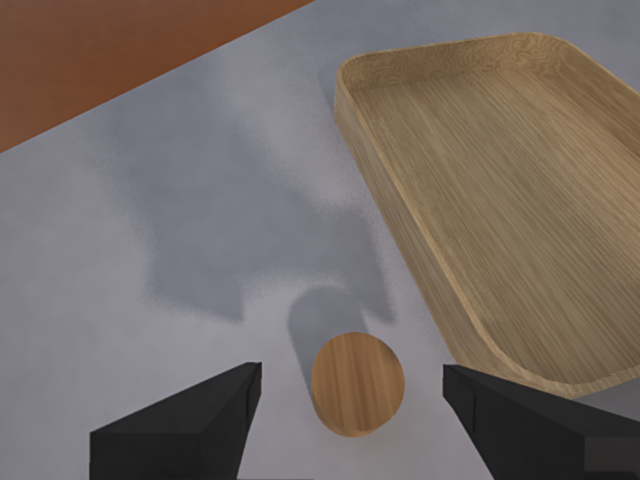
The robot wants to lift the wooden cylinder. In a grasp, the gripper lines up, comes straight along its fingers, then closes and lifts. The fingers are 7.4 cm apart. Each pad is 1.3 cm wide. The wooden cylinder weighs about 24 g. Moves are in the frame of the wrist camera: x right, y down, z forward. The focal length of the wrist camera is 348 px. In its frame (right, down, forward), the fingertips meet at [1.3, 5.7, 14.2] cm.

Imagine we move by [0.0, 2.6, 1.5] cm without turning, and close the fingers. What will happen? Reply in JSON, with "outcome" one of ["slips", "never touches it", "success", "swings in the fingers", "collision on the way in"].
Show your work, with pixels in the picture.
Open fingertips: [267, 422] and [431, 424]
Their height above the table: 1.3 cm
Way in: clear.
The fingers overlap it by 1.7 cm from their tips.
Width at the pads: 4.0 cm
Once gripped, the pads press on it head-on.
Weight: about 24 g
Center of mass: [354, 385]
The pads can hold that.
Answer: {"outcome": "success"}

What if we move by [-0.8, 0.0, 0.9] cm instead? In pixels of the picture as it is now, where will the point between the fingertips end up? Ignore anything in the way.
[331, 370]

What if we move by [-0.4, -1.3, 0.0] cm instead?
[343, 346]

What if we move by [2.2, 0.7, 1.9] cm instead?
[395, 377]
